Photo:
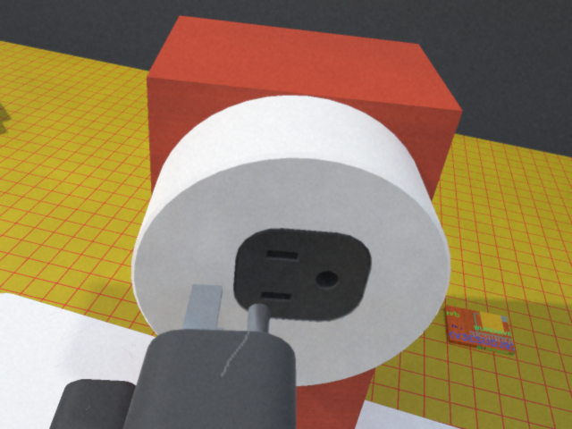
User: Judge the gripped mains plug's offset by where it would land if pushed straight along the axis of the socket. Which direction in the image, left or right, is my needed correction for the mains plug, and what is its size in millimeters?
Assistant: Right, 15 mm
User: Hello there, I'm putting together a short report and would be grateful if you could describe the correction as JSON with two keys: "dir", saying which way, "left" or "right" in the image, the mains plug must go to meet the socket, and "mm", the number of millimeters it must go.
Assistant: {"dir": "right", "mm": 15}
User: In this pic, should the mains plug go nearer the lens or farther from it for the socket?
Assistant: Nearer
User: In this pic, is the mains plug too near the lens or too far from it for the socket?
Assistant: Too far
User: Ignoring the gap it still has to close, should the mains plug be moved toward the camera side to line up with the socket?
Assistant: Yes
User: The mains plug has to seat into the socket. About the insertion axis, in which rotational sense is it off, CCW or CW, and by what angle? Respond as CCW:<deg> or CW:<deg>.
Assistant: CCW:4
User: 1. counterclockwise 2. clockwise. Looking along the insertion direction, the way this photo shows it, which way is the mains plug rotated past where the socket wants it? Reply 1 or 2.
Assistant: 1
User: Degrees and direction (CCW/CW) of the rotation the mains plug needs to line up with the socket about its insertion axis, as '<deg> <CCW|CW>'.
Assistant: 4 CW
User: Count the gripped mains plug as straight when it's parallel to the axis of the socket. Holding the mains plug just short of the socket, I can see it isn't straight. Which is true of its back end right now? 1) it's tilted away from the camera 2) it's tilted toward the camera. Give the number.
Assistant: 2
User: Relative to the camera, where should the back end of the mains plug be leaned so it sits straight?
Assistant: Away from the camera
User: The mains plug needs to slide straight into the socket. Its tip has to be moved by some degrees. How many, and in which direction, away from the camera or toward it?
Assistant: 2 degrees, toward the camera.
